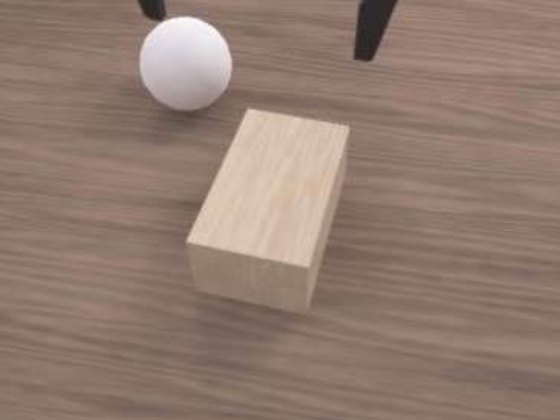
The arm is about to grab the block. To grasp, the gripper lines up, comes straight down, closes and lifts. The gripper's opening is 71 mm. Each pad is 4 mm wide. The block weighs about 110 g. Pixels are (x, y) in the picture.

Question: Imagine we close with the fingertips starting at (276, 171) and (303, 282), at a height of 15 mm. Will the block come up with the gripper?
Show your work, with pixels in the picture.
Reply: Way in: a finger hits the block at (271, 140).
Answer: No
